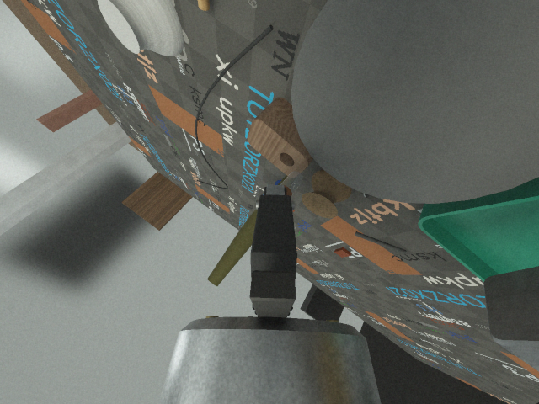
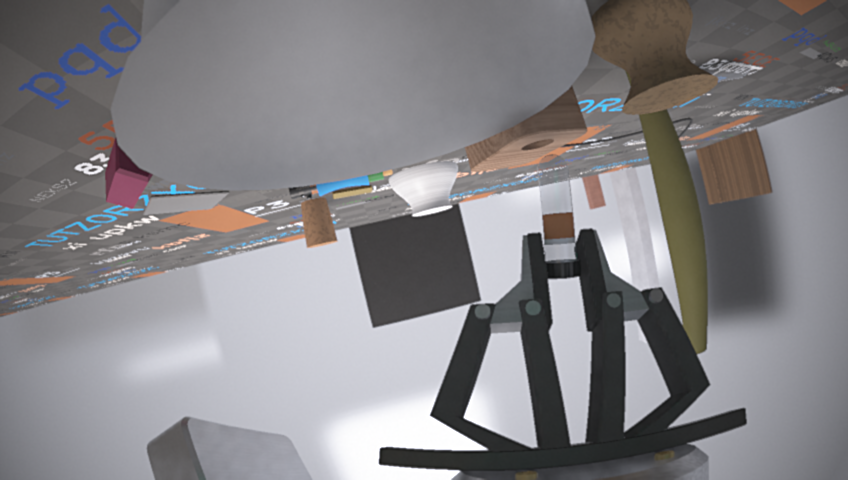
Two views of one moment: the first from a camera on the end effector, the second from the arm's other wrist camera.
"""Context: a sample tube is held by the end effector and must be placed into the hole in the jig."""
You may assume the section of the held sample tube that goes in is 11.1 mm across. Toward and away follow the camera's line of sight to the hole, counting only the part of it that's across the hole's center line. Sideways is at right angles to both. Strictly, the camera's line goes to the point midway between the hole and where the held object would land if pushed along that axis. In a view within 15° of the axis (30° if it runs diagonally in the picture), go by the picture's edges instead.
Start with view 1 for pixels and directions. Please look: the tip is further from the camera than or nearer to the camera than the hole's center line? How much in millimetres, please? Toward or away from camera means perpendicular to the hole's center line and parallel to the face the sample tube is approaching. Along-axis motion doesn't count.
6 mm nearer

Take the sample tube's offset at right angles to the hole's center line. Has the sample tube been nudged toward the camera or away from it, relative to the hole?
Toward it
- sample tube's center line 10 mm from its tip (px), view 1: (292, 182)
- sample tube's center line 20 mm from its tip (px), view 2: (557, 211)

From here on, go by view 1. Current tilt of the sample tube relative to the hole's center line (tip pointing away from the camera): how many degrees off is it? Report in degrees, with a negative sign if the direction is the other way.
8.6

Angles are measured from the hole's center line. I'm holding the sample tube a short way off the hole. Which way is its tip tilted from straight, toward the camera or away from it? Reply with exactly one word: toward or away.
away
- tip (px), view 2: (551, 154)
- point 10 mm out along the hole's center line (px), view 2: (544, 169)
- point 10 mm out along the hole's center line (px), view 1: (280, 168)
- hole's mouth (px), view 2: (537, 144)
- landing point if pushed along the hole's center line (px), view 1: (303, 167)
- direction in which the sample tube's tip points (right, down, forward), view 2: [-0.07, -1.00, 0.02]
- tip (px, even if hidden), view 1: (298, 174)
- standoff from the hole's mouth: 8 mm
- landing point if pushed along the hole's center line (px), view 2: (544, 134)
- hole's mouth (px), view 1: (286, 159)
